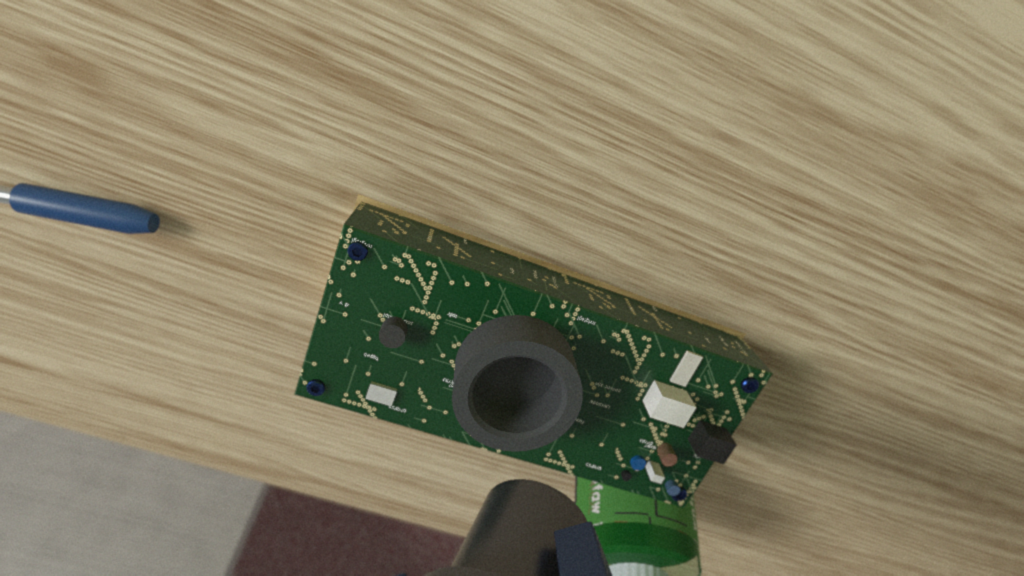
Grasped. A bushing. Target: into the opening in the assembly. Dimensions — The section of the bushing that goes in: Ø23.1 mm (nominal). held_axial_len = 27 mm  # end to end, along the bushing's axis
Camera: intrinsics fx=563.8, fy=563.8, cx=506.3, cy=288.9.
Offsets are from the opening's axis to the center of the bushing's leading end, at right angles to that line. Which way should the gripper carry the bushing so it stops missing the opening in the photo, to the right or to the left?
It should carry it to the left.
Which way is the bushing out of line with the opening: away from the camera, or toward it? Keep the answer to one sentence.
It is out of line away from the camera.
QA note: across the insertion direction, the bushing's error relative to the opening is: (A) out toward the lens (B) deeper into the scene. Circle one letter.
B
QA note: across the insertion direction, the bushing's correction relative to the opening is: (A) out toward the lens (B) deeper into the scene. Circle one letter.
A
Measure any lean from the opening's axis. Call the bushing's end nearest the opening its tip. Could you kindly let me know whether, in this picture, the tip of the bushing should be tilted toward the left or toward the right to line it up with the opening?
The tip should be tilted toward the left.
